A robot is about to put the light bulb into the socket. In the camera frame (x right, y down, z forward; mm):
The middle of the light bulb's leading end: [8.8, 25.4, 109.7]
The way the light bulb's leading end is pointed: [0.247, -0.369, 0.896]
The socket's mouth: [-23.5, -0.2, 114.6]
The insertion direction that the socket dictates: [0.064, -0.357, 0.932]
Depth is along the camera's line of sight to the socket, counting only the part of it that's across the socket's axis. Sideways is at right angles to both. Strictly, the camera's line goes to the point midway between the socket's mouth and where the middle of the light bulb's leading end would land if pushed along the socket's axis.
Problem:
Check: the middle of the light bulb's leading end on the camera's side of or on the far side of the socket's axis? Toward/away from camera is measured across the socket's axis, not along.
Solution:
far side

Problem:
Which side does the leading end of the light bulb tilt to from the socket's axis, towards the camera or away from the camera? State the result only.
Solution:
towards

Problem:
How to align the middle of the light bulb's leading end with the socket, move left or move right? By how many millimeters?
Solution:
left, 37.7 mm

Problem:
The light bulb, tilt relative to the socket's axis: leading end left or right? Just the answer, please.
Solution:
right
